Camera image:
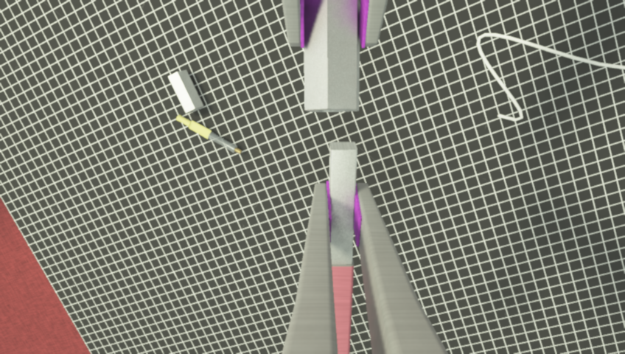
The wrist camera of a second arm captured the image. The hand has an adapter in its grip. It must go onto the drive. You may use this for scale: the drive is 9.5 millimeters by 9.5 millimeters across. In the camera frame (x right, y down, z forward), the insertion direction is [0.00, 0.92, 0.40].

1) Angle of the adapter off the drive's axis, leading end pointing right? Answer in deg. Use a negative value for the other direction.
1
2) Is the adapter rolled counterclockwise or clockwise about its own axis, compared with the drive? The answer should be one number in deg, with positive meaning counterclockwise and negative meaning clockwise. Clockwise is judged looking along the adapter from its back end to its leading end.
-12
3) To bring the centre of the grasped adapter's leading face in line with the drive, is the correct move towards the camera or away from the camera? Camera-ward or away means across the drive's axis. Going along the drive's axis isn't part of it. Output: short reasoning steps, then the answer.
Leading end at [332, 110], drive at [343, 145]
Gap along the axis ≈ 11.0 mm
Pushed straight on, it lands at [331, 139]
Its miss has a component of 6.4 px away from the camera
Scale that way ≈ 0.79 px/mm
Offset = 6.4 / 0.79 = 8.1 mm
So: Towards
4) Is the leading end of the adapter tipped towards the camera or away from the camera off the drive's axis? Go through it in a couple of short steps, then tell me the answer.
If it were straight, the adapter would be seen about 77° from end-on
It's seen about 93° from end-on
Its back end leans 93 - 77 = 16° away from the camera, so its leading end points towards the camera
So: Towards
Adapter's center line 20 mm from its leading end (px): [332, 55]
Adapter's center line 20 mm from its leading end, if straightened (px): [333, 54]
